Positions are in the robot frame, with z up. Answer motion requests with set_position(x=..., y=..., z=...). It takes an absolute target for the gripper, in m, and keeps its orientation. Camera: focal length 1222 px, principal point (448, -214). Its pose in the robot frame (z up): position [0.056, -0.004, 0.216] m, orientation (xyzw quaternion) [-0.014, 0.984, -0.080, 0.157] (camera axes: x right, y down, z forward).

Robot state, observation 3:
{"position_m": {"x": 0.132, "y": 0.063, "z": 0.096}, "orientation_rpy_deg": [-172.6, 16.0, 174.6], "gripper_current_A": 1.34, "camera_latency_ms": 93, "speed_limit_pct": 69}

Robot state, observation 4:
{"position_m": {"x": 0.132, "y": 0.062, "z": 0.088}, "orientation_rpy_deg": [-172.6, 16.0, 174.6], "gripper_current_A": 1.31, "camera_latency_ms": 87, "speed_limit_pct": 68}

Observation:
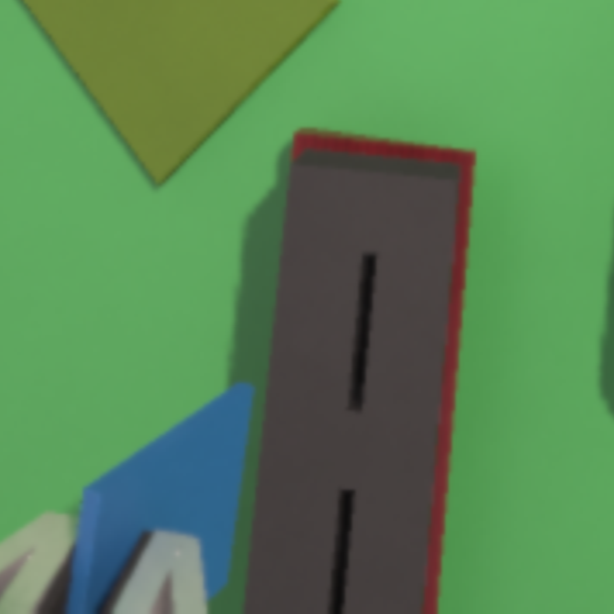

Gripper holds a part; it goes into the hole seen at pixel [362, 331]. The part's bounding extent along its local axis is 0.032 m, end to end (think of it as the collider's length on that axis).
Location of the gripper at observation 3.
{"x": 0.132, "y": 0.063, "z": 0.096}
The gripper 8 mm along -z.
set_position(x=0.132, y=0.062, z=0.080)
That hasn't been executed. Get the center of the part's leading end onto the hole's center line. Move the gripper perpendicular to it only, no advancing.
set_position(x=0.121, y=0.056, z=0.085)
